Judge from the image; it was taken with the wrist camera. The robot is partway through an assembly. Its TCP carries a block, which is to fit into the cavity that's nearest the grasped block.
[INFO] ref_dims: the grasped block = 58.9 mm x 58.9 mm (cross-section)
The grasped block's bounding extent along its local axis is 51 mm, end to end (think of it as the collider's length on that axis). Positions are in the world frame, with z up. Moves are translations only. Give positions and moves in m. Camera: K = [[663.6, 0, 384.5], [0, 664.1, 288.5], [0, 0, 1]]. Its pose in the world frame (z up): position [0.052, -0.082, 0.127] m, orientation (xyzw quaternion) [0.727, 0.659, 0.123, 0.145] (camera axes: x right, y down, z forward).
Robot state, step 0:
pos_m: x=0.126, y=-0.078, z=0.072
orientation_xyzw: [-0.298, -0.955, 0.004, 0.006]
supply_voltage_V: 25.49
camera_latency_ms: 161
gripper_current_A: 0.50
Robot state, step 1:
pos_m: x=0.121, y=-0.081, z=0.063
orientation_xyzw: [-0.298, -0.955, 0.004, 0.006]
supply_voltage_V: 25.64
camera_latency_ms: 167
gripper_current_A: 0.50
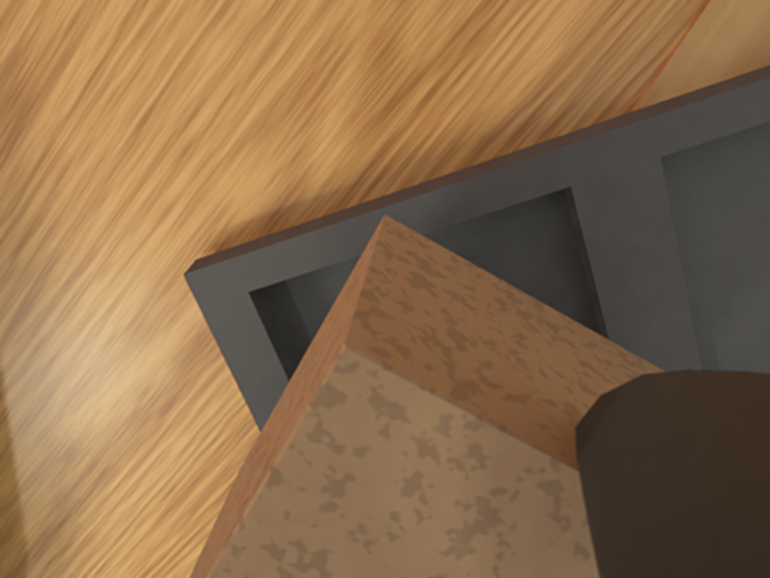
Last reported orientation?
[-0.298, -0.955, 0.004, 0.006]
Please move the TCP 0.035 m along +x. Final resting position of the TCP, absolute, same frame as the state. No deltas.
x=0.156, y=-0.081, z=0.063
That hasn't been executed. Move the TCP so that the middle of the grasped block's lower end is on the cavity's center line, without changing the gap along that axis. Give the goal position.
x=0.119, y=-0.079, z=0.063
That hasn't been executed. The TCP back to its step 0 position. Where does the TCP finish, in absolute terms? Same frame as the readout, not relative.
x=0.126, y=-0.078, z=0.072
